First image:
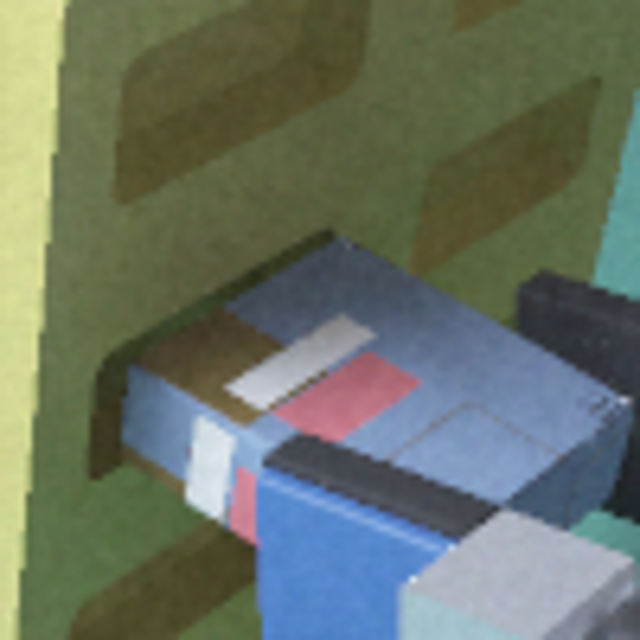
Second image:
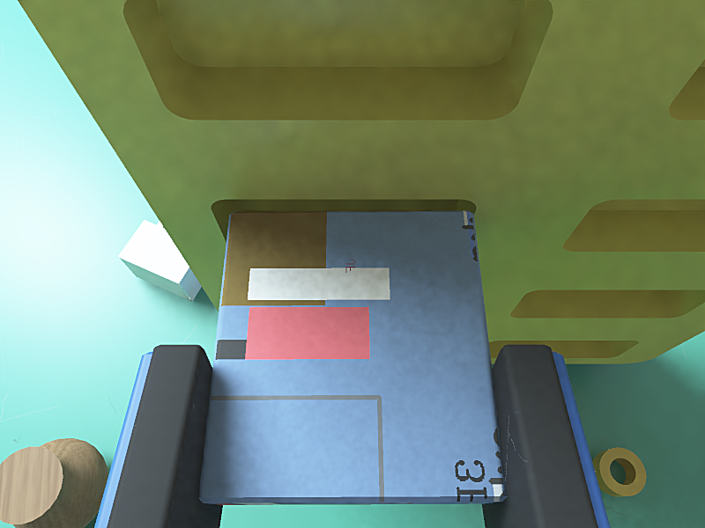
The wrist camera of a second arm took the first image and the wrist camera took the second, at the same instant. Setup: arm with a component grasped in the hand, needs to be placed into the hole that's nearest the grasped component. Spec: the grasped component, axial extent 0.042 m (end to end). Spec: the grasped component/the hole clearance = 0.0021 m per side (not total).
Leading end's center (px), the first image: (232, 342)
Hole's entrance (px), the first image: (215, 349)
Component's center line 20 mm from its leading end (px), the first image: (370, 424)
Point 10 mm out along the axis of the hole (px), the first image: (283, 390)
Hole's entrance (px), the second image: (344, 227)
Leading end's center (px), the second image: (351, 230)
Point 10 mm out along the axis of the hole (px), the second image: (343, 280)
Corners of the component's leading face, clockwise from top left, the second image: (232, 211), (470, 210), (456, 247), (247, 248)
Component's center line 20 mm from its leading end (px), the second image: (352, 345)
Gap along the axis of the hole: 1.3 mm
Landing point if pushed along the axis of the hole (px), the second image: (351, 224)
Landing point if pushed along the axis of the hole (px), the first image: (223, 337)
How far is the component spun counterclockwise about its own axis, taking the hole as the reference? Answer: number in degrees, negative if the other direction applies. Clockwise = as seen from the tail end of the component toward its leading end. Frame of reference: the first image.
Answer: 0
